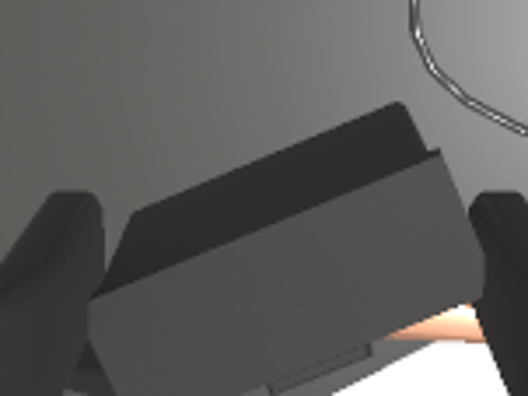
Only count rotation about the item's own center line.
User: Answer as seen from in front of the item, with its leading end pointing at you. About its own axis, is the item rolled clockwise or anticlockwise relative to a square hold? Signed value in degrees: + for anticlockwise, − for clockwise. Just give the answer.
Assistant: -23
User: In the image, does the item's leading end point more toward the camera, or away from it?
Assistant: away
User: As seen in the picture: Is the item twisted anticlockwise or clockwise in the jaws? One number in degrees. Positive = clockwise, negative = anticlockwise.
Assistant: -23
